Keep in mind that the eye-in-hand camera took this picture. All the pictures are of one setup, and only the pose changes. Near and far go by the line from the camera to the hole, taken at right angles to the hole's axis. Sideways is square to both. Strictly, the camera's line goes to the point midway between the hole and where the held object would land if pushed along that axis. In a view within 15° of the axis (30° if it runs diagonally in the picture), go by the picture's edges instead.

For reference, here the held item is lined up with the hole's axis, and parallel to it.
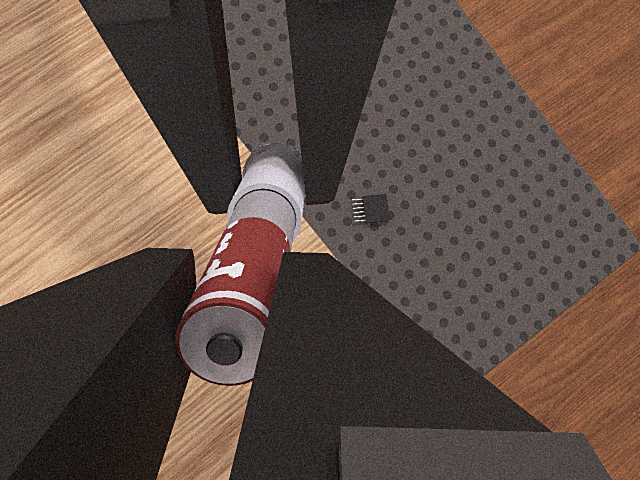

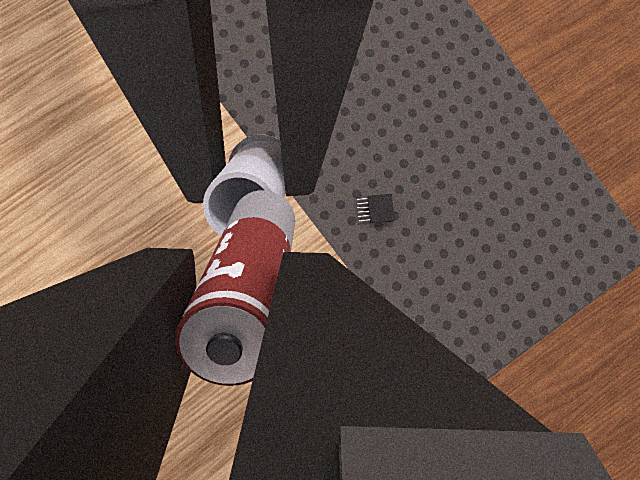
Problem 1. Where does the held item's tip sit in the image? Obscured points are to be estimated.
(264, 219)
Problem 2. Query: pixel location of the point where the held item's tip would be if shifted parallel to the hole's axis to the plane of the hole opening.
(264, 218)

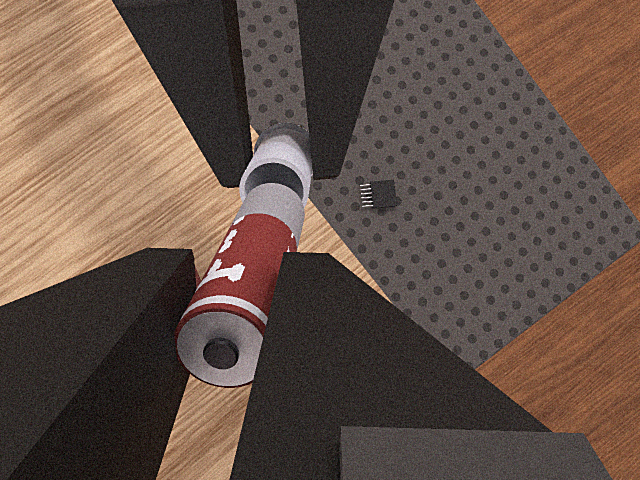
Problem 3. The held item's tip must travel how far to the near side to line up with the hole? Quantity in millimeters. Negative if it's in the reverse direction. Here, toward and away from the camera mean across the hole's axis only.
+0.6
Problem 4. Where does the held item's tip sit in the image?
(273, 212)
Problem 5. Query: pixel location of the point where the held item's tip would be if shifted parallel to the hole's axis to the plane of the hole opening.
(278, 195)

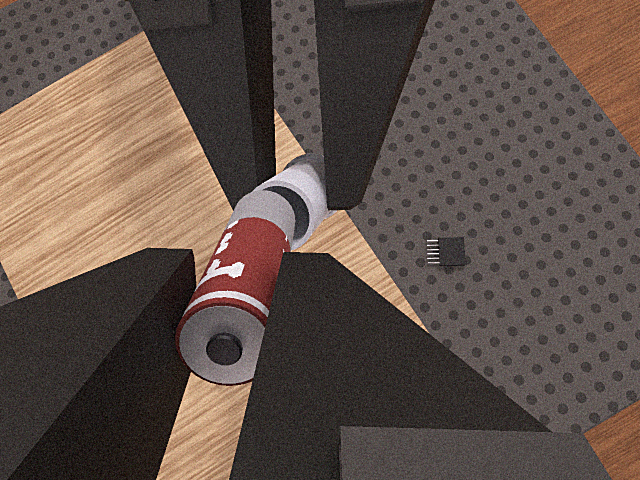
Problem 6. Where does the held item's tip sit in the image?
(264, 219)
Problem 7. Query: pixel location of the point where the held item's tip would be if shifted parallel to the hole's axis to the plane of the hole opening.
(268, 216)

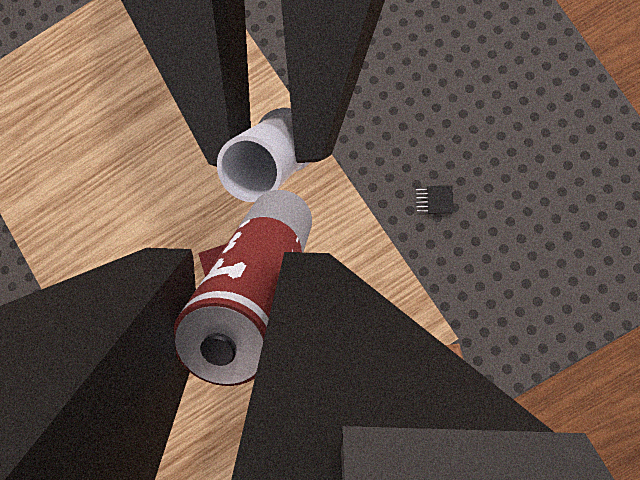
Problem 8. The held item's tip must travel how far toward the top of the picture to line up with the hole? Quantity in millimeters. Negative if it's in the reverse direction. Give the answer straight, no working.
+7.3
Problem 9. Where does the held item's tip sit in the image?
(281, 219)
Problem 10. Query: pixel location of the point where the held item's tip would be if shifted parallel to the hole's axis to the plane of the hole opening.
(296, 200)

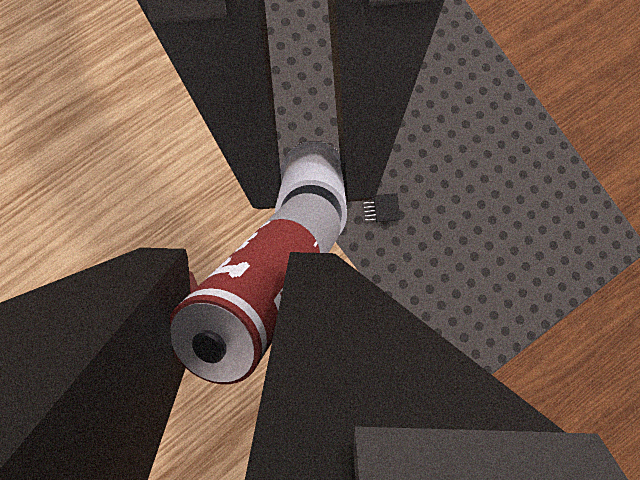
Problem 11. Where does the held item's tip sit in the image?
(310, 222)
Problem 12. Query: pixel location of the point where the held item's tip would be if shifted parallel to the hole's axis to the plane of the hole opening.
(311, 214)
